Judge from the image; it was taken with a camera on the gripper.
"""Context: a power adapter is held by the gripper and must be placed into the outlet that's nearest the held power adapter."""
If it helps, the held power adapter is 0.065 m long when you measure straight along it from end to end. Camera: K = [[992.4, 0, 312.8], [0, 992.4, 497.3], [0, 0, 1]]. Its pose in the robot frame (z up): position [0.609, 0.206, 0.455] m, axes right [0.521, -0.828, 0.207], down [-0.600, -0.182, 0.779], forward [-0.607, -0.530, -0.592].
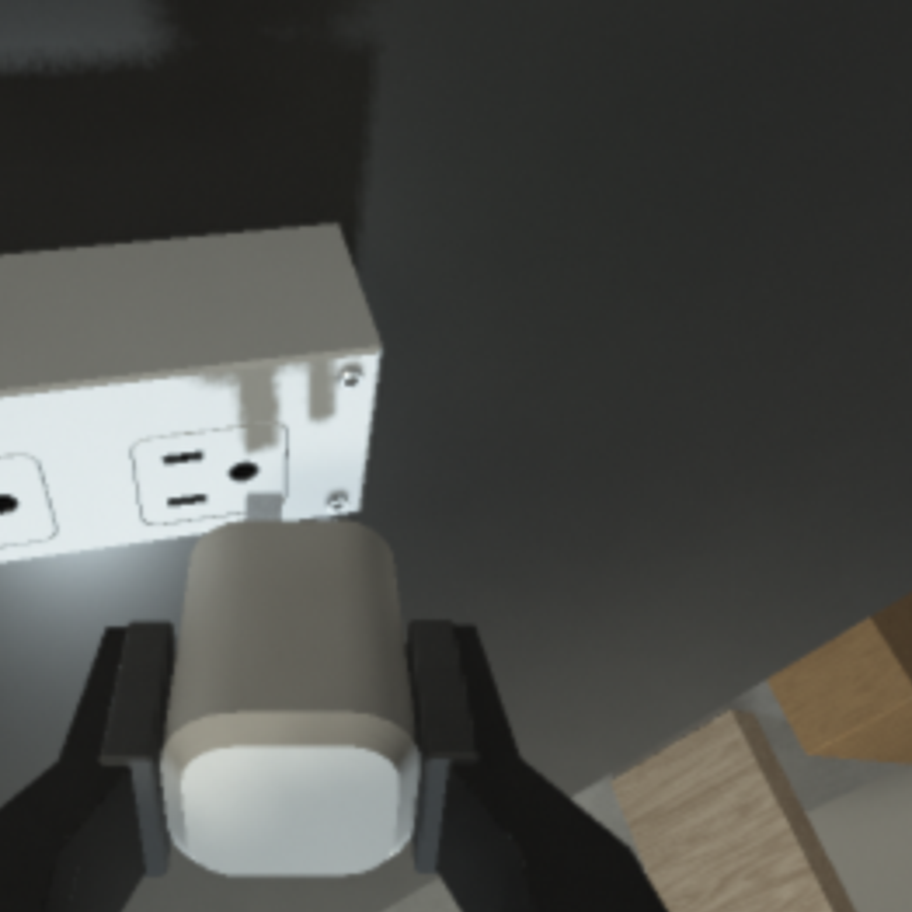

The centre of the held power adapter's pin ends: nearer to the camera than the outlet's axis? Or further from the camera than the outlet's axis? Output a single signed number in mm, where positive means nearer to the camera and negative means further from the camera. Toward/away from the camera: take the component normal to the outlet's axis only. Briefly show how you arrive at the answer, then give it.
Tip at [292, 523], outlet at [212, 476]
Gap along the axis ≈ 12.4 mm
Pushed straight in, it lands at [280, 472]
Its miss has a component of 10.9 px further from the camera
Scale that way ≈ 3.28 px/mm
Offset = 10.9 / 3.28 = 3.3 mm
Final answer: -3.3
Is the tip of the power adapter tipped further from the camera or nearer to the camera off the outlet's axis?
Further
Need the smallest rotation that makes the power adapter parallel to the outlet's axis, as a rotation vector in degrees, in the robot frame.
[19, -10, 0]
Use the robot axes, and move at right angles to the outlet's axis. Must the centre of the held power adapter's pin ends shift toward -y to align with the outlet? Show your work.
Move to the right ≈ -12.6 mm, along [0.60, -0.80, 0.00]
Move further from the camera ≈ -3.3 mm, along [-0.80, -0.60, 0.00]
y: -12.6 × -0.8 + -3.3 × -0.6 = 12.1 mm
Final answer: No
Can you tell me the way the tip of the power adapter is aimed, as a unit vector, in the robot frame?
[-0.17, -0.32, -0.93]
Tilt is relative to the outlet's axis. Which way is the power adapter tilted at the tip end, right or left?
Right
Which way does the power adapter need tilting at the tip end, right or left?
Left
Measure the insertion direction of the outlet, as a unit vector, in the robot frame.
[0.00, 0.00, -1.00]
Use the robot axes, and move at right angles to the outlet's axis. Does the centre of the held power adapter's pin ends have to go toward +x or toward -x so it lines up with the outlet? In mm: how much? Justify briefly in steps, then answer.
Move to the right ≈ -12.6 mm, along [0.60, -0.80, 0.00]
Move further from the camera ≈ -3.3 mm, along [-0.80, -0.60, 0.00]
x: -12.6 × 0.6 + -3.3 × -0.8 = -4.9 mm
Final answer: -x, 4.9 mm
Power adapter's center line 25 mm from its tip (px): [292, 613]
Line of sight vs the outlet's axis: 51 degrees
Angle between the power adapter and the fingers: 0 degrees
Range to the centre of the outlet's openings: 18.8 cm
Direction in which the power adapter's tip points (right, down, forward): [-0.01, -0.56, 0.83]
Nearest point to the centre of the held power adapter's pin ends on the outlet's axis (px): [222, 528]
